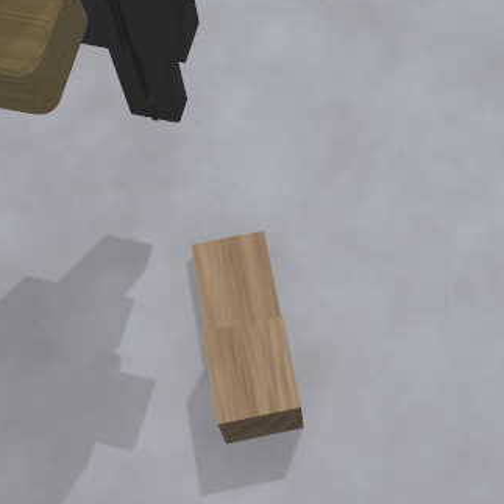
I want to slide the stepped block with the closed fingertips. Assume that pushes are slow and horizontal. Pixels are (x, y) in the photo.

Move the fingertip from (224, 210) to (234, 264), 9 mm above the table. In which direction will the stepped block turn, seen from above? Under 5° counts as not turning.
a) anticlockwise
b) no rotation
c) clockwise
b
